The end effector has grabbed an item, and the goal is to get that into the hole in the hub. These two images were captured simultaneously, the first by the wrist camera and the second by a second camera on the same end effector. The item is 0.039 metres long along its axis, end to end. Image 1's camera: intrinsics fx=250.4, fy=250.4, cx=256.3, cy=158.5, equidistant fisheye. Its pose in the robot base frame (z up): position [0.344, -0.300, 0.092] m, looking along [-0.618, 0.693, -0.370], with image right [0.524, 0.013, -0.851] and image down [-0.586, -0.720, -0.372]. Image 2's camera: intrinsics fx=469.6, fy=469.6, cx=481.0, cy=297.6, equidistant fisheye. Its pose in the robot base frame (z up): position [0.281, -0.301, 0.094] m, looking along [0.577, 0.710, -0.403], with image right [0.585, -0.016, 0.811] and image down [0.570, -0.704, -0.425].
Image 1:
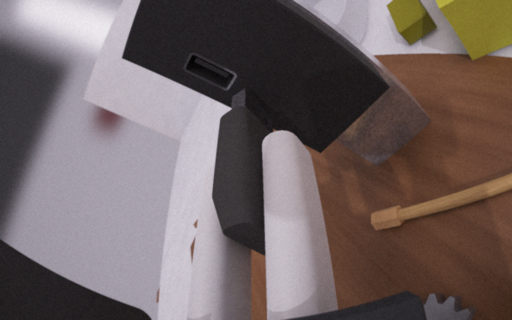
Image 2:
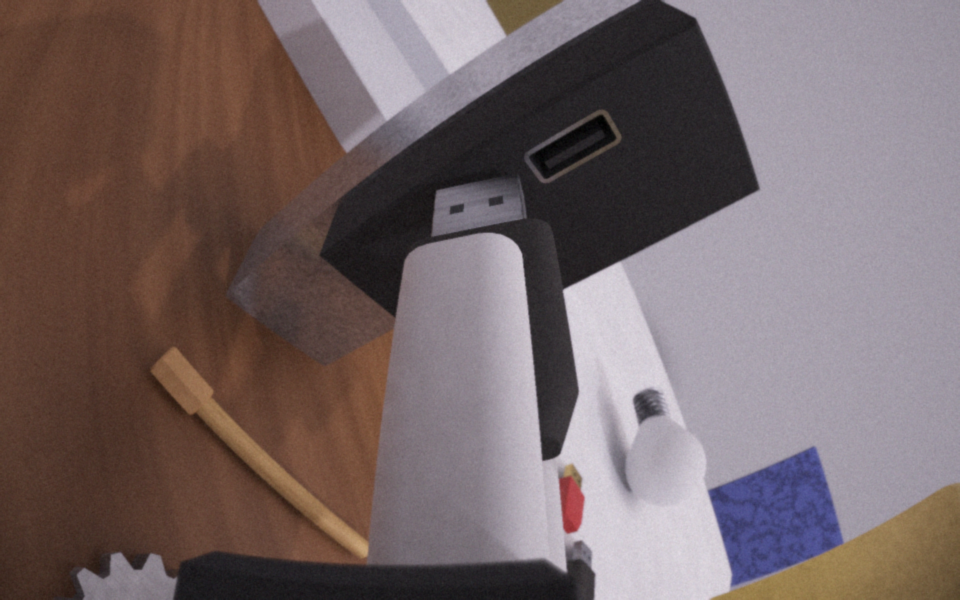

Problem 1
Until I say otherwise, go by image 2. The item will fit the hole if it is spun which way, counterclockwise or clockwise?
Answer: counterclockwise

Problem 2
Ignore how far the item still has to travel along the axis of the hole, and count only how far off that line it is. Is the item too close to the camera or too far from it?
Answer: Too far

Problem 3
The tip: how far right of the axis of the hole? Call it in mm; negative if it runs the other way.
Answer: -14

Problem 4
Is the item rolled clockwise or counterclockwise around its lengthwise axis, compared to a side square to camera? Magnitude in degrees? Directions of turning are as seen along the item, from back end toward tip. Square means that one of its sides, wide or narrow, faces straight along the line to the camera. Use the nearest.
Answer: Counterclockwise, 13°

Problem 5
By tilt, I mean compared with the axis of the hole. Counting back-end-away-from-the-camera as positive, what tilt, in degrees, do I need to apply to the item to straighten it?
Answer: -3 degrees

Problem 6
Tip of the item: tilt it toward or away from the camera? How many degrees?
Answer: Away, 3°

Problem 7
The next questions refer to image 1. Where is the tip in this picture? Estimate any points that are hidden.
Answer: (252,107)

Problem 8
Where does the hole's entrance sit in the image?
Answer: (209,71)

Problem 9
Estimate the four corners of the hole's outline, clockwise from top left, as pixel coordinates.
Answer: (192,54), (235,75), (226,88), (185,69)

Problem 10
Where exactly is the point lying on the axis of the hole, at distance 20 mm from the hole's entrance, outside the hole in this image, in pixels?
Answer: (193,117)

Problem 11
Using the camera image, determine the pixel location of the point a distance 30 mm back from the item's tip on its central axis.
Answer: (256,198)

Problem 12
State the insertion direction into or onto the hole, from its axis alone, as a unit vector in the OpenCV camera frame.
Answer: [0.01, -0.72, 0.69]

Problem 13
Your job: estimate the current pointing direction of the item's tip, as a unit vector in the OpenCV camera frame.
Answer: [-0.04, -0.71, 0.70]

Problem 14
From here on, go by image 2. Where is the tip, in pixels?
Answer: (480,193)

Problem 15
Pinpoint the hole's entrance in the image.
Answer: (572,147)

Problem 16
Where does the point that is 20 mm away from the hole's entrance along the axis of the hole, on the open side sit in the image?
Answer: (604,230)

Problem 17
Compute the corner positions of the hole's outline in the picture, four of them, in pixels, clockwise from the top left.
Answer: (527,156), (602,112), (617,139), (545,180)

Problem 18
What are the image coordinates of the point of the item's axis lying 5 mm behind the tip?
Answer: (480,214)

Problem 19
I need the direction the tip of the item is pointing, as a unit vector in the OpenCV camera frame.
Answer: [-0.01, -0.74, 0.67]

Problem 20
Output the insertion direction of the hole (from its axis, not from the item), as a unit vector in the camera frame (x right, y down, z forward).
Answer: [-0.02, -0.70, 0.71]

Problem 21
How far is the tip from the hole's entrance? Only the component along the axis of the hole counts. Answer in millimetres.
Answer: 2 mm

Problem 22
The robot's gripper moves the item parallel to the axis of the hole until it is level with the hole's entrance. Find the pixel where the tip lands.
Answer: (479,185)

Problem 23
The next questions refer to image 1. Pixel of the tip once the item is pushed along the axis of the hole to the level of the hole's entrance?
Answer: (252,102)

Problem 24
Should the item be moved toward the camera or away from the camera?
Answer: toward the camera
